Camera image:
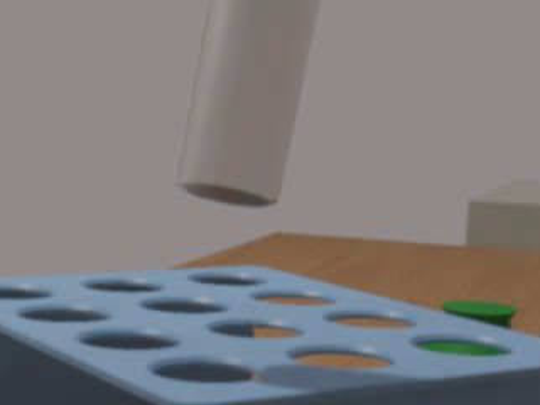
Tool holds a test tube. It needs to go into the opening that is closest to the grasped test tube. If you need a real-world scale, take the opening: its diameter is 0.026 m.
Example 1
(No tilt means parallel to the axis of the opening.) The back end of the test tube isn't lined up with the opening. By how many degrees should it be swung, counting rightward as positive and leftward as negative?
-9°
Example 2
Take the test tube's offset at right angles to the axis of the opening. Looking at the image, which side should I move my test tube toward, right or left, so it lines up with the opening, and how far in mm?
Left, 2.7 mm
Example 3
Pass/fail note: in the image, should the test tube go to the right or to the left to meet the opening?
To the left
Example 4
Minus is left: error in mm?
2.7 mm
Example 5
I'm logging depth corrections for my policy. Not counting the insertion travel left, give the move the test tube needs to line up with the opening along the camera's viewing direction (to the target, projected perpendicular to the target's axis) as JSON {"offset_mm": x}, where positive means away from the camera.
{"offset_mm": -2.9}
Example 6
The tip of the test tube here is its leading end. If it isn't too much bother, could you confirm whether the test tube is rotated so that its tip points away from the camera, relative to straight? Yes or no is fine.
Yes
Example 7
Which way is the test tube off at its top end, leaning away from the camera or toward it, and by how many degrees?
Toward the camera, 5°
